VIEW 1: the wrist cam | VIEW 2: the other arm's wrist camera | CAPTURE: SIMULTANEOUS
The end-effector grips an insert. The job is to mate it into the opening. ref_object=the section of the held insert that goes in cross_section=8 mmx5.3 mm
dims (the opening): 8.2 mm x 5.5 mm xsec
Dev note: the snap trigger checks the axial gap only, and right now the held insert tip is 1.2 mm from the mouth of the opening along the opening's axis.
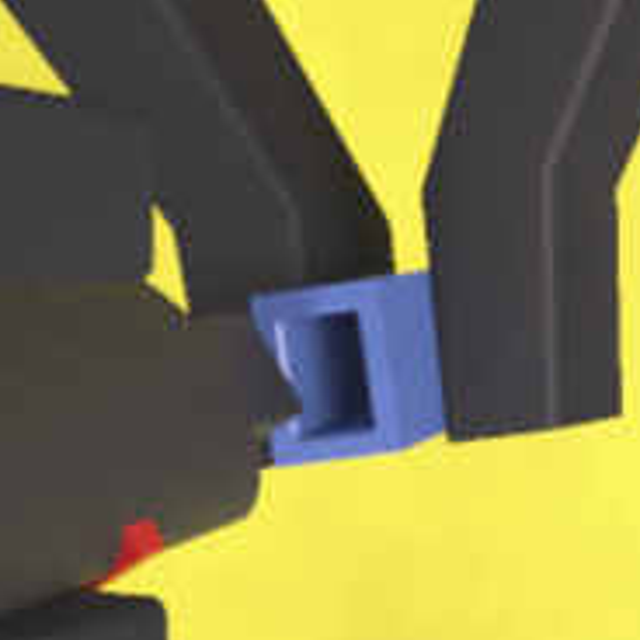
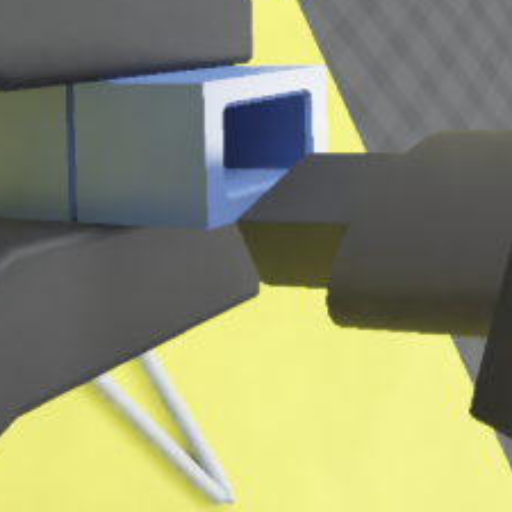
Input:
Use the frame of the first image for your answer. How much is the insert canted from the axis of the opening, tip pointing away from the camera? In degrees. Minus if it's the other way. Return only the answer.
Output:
1
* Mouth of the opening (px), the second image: (270, 141)
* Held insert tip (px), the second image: (284, 216)
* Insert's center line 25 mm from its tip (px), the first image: (23, 430)
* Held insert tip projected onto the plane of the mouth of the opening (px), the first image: (256, 378)

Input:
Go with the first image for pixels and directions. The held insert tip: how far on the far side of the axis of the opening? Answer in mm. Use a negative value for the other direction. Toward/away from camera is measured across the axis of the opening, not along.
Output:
5.0

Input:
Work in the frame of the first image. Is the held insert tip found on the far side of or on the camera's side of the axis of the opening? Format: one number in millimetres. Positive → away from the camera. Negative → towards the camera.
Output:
5.0

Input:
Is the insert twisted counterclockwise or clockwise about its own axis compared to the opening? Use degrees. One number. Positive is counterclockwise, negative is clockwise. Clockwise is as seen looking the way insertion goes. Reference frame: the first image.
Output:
24

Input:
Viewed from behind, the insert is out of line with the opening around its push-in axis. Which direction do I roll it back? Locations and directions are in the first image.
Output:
Clockwise
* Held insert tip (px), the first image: (247, 380)
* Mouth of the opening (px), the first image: (325, 374)
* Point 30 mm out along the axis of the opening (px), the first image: (59, 451)

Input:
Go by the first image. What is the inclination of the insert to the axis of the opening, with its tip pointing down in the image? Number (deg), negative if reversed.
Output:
1
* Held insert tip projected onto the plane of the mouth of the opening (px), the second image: (269, 216)
